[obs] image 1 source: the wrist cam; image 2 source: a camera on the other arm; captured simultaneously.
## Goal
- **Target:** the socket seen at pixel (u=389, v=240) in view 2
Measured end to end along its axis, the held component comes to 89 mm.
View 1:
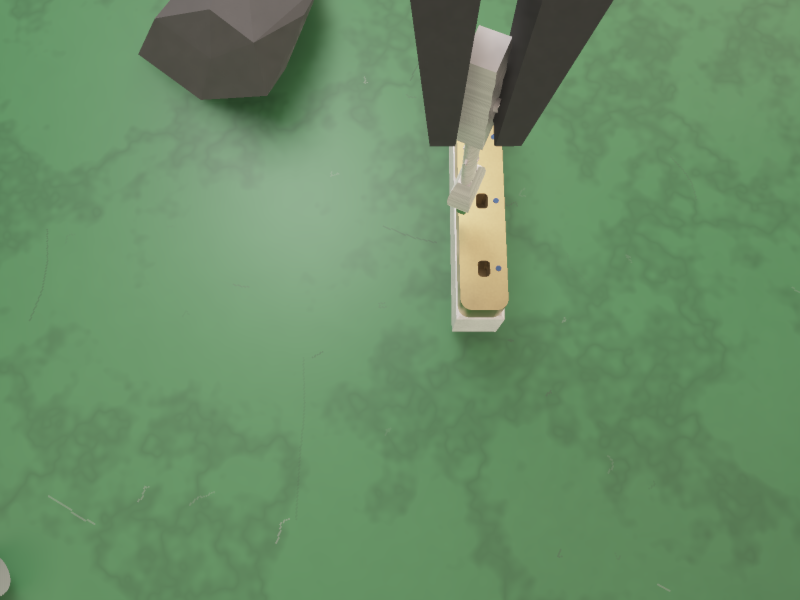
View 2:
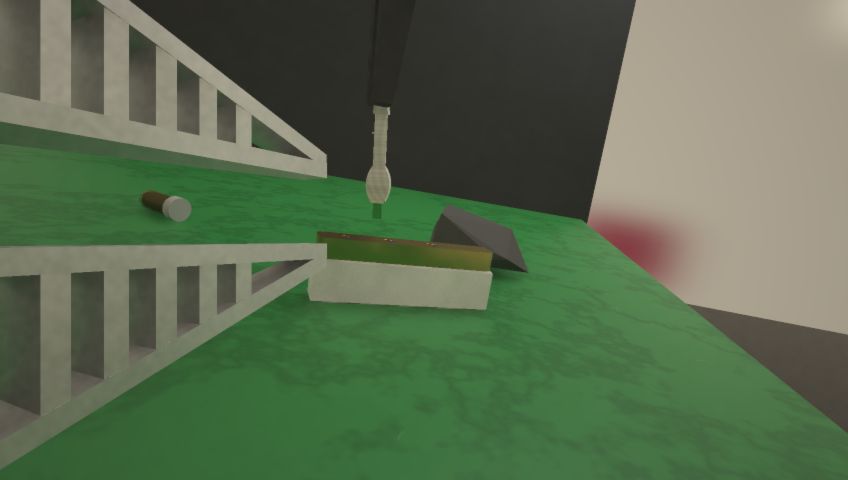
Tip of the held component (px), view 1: (463,207)
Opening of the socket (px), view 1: (481,200)
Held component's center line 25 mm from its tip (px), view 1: (467,179)
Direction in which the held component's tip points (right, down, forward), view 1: [0.06, 0.16, 0.99]
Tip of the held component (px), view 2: (377,218)
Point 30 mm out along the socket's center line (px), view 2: (397,186)
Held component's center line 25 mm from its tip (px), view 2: (378,173)
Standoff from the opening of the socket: 10 mm
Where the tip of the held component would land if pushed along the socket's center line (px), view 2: (374,236)
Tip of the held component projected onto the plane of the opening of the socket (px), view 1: (460,219)
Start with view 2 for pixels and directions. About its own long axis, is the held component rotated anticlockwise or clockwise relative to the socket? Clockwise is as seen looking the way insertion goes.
Clockwise
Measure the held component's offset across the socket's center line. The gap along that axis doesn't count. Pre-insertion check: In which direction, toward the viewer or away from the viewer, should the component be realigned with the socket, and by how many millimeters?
Toward the viewer, 6 mm
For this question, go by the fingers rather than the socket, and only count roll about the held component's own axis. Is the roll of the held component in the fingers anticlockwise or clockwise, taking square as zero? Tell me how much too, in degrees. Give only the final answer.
23.4° clockwise
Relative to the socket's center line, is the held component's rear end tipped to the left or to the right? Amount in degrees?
5.7° left
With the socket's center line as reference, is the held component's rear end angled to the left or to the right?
Left
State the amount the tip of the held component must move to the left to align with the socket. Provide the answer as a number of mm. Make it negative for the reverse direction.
-9
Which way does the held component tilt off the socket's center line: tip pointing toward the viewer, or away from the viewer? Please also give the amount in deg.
1.1° toward
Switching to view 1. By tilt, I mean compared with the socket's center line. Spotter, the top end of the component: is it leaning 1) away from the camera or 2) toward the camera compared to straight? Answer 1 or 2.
2
